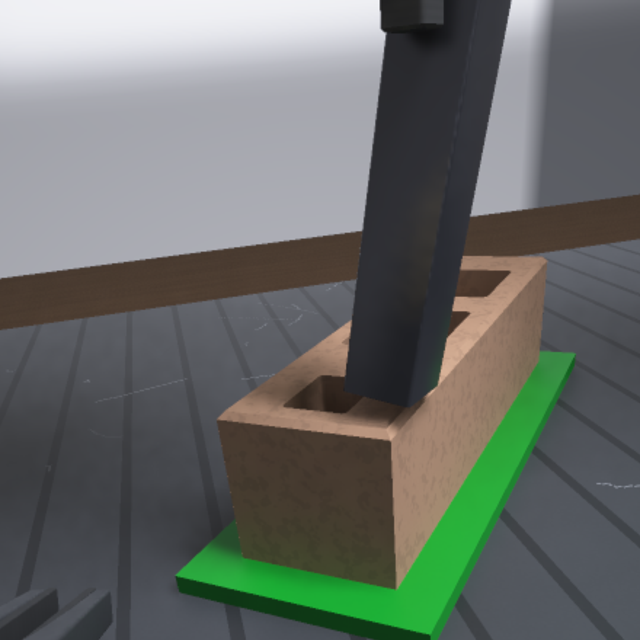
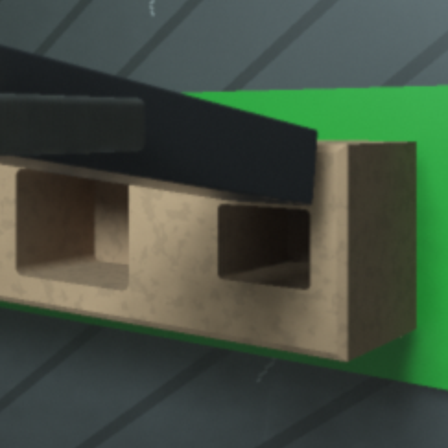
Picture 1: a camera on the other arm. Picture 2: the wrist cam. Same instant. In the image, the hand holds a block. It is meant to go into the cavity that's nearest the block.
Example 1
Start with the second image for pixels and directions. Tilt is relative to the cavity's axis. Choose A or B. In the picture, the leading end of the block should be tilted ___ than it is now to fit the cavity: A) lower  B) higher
B
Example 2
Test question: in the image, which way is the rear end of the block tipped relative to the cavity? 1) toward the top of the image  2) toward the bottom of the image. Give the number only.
1
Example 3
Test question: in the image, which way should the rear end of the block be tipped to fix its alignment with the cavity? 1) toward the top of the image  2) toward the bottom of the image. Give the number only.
2
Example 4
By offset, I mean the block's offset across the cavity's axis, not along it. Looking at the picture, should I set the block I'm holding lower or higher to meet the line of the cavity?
lower
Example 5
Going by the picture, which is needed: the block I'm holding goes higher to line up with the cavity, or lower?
lower
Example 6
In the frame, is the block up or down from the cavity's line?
It's up from the line in the frame.
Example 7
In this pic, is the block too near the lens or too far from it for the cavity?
Too near
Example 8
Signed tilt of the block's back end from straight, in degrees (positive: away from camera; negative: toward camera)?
+6°
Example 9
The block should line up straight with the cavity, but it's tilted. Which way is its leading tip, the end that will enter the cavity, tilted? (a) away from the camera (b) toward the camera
b
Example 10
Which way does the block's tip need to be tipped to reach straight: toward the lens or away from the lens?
Away from the lens, by 6°.
